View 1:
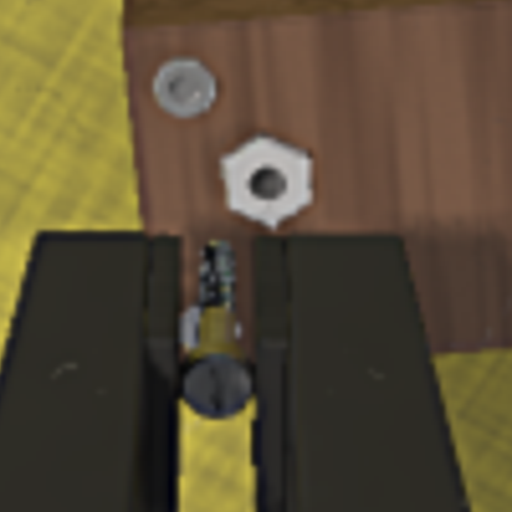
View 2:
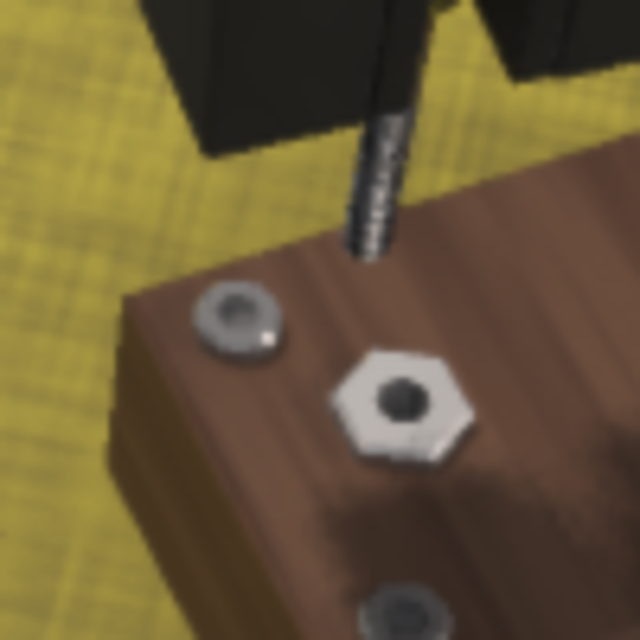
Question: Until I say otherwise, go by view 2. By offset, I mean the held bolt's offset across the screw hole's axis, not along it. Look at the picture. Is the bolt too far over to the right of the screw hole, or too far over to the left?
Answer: left
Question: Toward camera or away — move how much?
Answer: 1.9 mm away from the camera.
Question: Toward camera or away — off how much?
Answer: 1.9 mm toward the camera.
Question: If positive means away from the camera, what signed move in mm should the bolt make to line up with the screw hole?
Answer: +1.9 mm
